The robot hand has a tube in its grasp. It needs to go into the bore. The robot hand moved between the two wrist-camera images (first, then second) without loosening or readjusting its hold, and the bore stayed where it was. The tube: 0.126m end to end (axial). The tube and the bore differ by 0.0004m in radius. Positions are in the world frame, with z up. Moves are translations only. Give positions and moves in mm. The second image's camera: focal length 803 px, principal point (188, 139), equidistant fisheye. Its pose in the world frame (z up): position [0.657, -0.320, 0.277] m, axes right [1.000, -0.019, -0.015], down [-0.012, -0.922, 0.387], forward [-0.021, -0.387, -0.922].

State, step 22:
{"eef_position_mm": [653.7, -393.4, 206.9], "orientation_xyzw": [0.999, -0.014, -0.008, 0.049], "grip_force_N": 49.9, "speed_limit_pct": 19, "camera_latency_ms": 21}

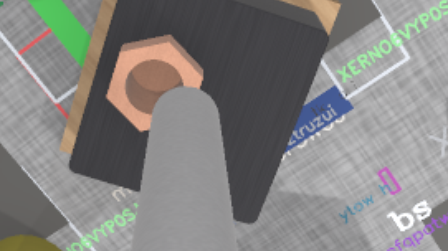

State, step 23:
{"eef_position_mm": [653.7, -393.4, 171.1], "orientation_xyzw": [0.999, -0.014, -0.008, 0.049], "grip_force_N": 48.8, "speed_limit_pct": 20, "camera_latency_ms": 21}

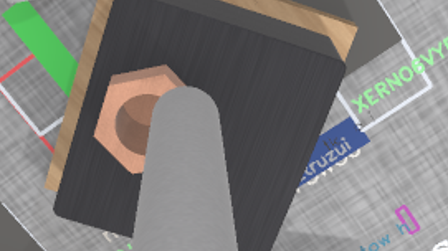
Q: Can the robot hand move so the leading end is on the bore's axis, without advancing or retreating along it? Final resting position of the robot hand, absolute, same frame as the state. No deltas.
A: [641.8, -399.0, 171.1]
